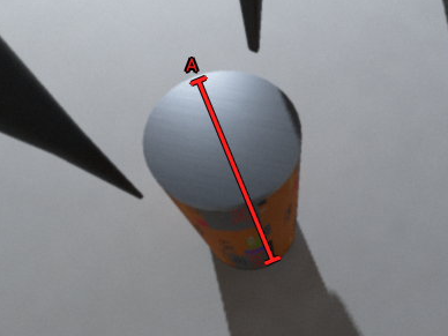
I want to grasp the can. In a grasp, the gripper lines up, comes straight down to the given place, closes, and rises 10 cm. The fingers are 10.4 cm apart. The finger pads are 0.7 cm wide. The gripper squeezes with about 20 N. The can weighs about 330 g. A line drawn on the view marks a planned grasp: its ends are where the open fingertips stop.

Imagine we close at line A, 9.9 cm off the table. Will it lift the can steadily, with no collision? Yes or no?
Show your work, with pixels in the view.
Open fingertips: [198, 80] and [272, 260]
Way in: clear.
The fingers overlap it by 2.3 cm from their tips.
Width at the pads: 6.5 cm
Once gripped, the pads press on it head-on.
Weight: about 330 g
Center of mass: [241, 192], 0.1 cm horizontally from the middle of where it's gripped
The pads can hold that.
Answer: Yes
